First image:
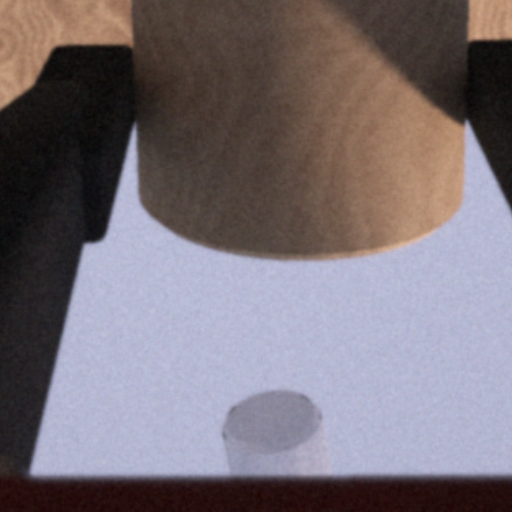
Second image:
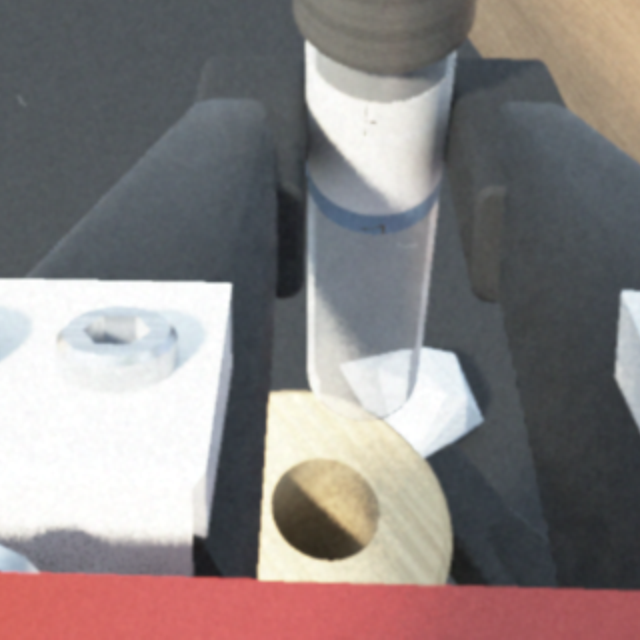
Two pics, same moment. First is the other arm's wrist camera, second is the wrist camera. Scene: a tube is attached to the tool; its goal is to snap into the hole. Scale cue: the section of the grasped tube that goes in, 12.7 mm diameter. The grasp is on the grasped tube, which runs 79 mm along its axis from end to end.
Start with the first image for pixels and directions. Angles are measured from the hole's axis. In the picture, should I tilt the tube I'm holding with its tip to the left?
No

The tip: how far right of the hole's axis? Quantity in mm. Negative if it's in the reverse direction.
-1.1

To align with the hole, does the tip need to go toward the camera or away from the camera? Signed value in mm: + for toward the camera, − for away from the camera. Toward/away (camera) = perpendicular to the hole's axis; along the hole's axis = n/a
1.2

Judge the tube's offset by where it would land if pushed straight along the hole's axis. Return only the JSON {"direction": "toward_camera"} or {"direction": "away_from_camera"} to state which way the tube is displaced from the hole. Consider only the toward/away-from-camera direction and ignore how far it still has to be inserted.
{"direction": "away_from_camera"}

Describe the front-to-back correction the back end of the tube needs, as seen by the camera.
Leaning toward the camera

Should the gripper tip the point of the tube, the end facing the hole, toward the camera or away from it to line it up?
Away from it

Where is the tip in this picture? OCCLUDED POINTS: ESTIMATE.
(270, 416)

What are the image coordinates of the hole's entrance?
(277, 197)

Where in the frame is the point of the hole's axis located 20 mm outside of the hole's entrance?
(278, 350)

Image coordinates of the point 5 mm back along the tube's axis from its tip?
(276, 450)

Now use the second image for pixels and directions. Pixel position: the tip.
(362, 375)

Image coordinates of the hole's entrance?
(325, 508)

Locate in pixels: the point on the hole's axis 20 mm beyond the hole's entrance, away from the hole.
(348, 429)

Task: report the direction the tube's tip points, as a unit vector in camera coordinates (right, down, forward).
[0.04, 0.66, 0.75]

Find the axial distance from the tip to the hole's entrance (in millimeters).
29.7

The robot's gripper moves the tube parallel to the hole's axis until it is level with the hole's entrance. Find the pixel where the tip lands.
(326, 497)

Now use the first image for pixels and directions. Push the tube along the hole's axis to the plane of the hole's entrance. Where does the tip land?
(268, 194)

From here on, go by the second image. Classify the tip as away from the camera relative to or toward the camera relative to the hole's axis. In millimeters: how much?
1.6 mm away

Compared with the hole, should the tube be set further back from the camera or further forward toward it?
Further forward
